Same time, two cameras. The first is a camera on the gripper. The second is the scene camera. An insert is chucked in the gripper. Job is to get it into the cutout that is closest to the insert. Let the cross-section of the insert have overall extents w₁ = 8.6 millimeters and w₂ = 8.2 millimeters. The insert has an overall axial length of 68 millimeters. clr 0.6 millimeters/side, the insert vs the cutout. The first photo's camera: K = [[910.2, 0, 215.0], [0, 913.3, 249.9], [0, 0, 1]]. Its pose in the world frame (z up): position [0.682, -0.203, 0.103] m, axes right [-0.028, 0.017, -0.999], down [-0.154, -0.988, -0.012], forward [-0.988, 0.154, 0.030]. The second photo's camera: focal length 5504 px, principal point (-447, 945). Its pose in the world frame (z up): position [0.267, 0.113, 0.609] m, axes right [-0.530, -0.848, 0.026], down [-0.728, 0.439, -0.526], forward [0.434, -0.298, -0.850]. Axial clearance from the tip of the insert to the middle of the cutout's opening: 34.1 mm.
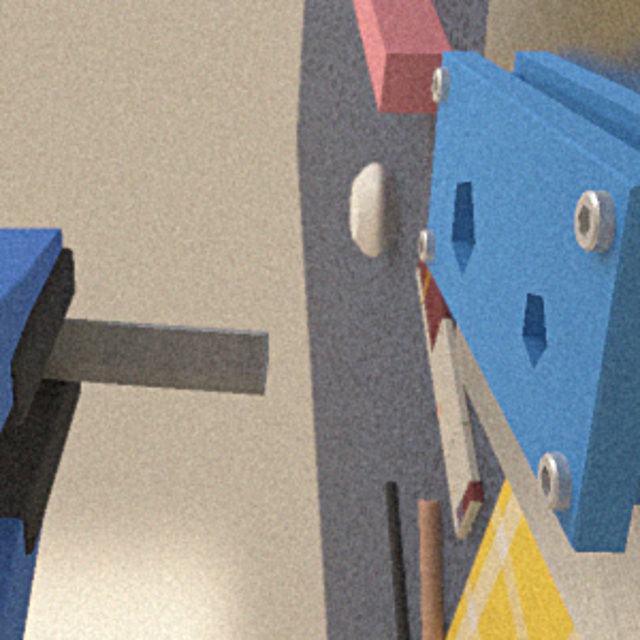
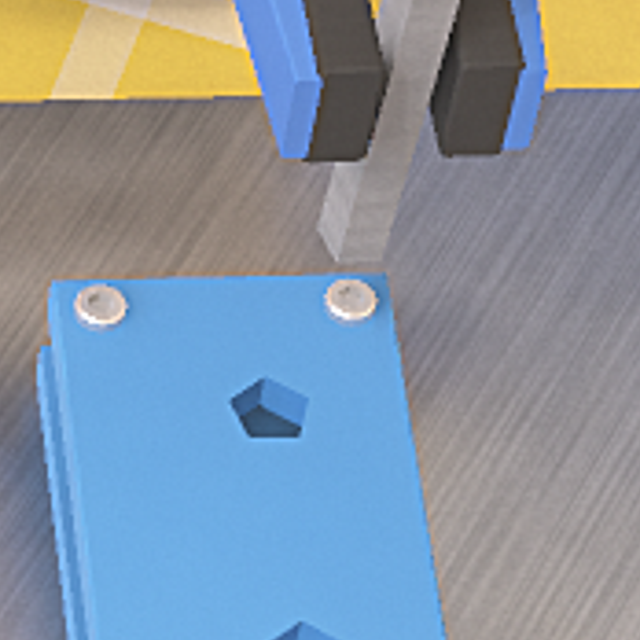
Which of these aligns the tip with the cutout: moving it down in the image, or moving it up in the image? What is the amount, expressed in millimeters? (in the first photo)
4.7 mm up

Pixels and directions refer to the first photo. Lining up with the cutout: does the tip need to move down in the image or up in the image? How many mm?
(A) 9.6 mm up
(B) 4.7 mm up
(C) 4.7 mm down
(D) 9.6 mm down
B

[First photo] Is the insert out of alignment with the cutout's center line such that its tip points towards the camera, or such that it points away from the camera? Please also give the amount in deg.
6° towards

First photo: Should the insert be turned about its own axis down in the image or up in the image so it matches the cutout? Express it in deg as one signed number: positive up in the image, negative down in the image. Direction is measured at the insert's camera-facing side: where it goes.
-2

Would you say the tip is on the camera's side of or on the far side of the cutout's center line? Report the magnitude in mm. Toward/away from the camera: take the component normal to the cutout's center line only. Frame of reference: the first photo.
2.5 mm to the far side

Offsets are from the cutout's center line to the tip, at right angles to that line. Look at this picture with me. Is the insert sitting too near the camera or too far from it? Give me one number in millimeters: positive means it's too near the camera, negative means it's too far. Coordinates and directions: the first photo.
-2.5 mm

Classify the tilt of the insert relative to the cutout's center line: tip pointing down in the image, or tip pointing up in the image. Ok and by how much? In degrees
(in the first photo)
3° down

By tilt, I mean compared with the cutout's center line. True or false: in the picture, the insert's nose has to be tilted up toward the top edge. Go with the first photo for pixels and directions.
True
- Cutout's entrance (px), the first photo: (534, 328)
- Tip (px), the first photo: (266, 361)
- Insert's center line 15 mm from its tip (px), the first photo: (153, 353)
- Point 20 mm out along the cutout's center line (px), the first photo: (376, 326)
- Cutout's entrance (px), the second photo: (270, 410)
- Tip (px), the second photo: (354, 235)
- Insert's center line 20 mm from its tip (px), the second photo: (382, 141)
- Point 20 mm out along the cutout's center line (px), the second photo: (292, 309)
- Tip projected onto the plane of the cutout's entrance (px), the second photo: (313, 410)
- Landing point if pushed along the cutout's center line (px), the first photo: (528, 365)

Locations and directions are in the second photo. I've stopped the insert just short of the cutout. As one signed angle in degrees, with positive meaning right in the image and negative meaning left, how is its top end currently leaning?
2°

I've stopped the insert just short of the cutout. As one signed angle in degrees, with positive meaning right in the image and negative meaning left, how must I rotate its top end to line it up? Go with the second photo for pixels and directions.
-2°
